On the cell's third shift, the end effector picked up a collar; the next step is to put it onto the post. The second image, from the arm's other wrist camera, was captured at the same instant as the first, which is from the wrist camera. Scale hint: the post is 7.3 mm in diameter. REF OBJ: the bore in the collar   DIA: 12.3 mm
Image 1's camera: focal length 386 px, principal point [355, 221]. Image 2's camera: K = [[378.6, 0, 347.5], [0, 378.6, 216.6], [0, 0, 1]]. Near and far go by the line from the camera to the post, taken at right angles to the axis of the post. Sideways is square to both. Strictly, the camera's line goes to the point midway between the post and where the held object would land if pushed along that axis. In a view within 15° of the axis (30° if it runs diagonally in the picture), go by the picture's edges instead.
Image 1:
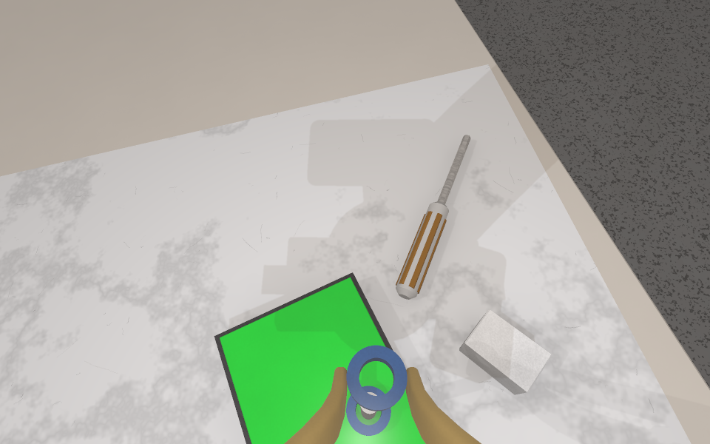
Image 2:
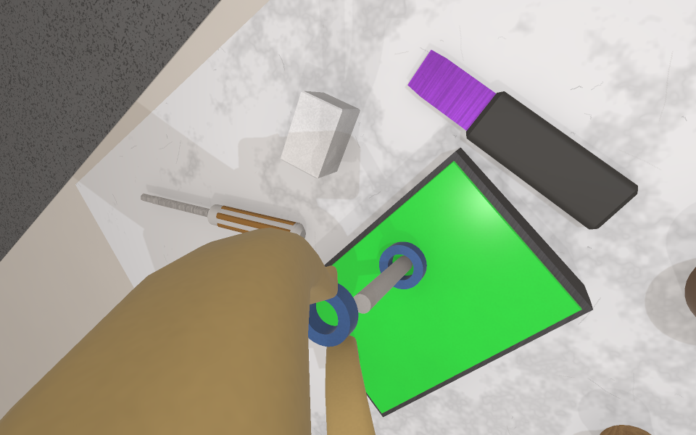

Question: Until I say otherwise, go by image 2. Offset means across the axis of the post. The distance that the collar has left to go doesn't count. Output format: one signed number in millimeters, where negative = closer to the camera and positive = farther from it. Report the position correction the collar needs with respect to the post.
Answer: -5.1
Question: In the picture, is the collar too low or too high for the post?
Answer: It's too high in the picture.
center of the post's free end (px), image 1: [369, 402]
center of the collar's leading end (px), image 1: [376, 379]
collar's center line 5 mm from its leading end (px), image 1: [376, 377]
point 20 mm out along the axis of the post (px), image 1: [370, 397]
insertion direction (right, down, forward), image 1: [0.02, 0.49, 0.87]
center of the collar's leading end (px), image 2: [331, 308]
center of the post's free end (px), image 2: [361, 303]
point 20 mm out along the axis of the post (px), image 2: [334, 329]
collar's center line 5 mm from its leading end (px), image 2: [323, 315]
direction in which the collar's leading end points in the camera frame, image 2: [0.45, -0.19, 0.87]
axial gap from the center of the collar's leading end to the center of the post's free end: 8.5 mm
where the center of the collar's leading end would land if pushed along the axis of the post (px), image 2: [342, 299]
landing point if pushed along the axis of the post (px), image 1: [375, 382]
